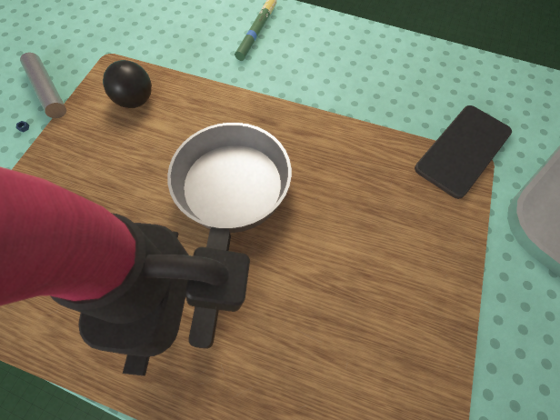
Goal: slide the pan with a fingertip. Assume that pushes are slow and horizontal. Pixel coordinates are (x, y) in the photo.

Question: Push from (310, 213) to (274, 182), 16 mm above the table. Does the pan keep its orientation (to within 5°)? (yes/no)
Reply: no
